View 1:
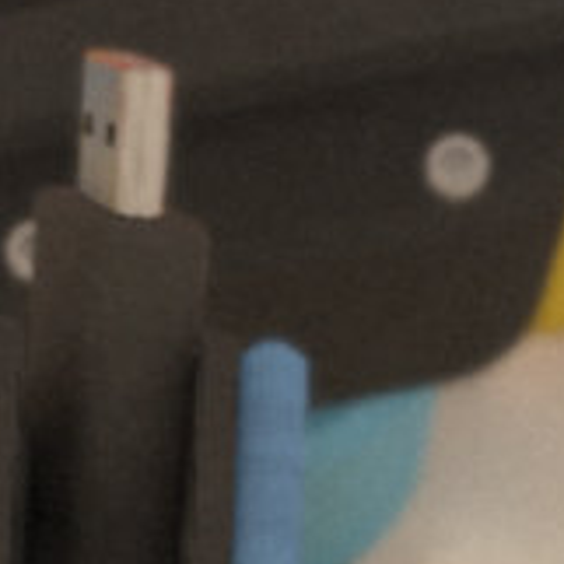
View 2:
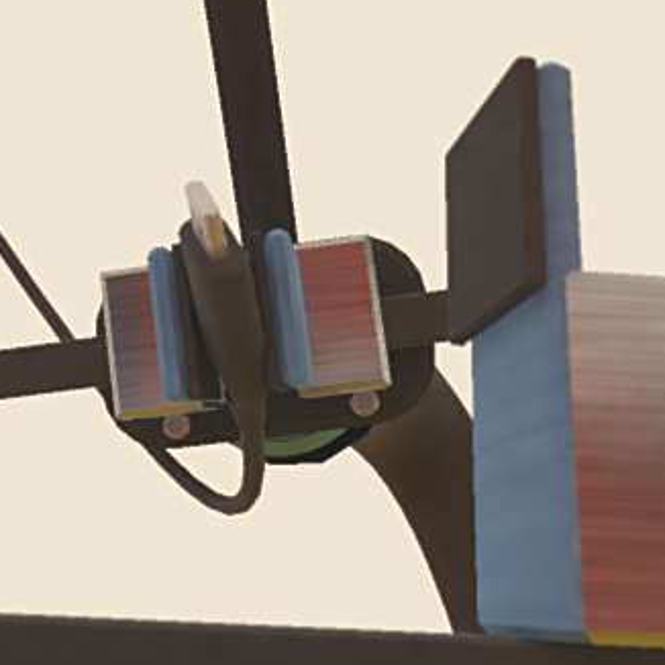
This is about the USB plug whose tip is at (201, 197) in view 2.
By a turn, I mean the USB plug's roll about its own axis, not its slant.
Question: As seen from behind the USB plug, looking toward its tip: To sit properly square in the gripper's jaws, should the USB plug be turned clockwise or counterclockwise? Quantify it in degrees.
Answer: counterclockwise, 18 degrees
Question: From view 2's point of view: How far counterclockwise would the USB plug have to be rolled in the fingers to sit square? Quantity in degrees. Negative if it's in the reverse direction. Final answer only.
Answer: -18
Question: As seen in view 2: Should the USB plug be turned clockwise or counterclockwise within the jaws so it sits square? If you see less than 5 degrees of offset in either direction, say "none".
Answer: clockwise
